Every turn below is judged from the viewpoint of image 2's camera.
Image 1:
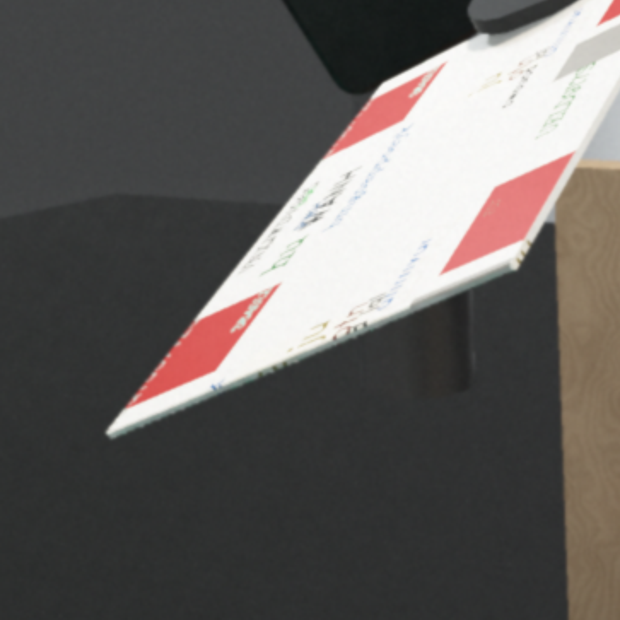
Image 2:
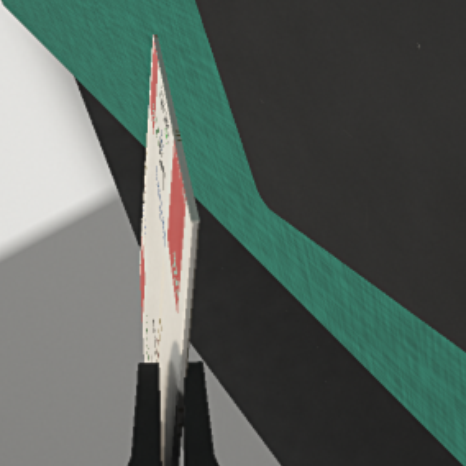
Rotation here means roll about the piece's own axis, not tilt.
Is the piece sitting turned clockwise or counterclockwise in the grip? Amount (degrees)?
clockwise, 5 degrees
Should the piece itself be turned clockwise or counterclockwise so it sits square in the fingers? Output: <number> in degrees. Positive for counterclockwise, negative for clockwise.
5
